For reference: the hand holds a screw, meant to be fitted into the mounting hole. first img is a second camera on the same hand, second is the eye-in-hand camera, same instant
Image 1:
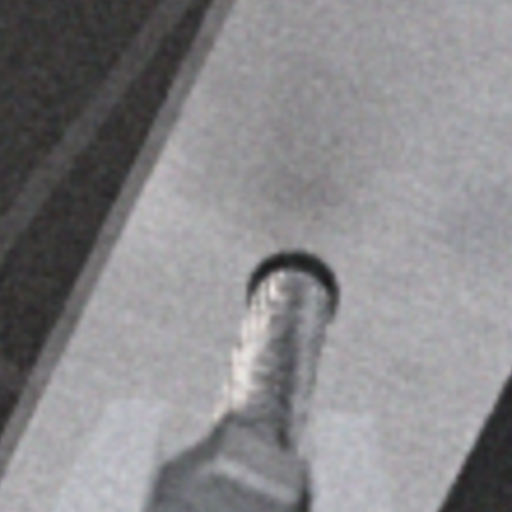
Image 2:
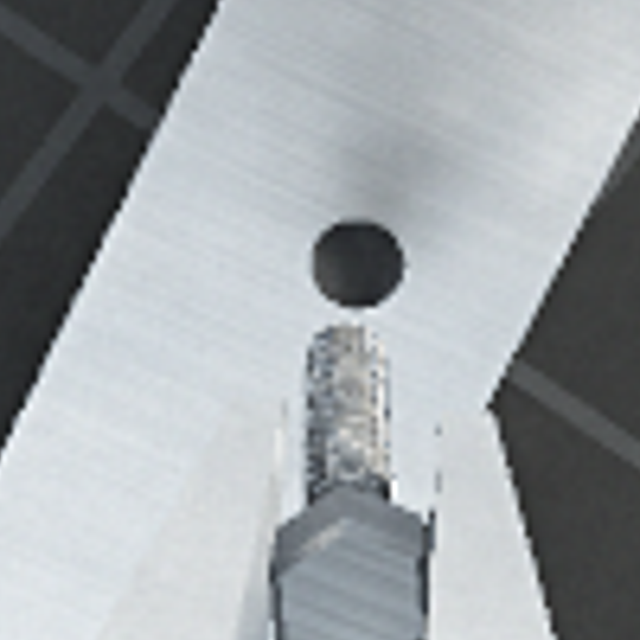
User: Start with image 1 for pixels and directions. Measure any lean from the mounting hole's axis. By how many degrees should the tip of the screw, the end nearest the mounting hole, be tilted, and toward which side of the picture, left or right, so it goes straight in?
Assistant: 4° to the left
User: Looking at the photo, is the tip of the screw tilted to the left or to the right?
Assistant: To the right.
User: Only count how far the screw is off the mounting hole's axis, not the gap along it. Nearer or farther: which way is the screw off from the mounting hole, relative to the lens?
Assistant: Nearer
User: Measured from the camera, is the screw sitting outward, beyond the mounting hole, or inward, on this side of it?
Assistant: Inward
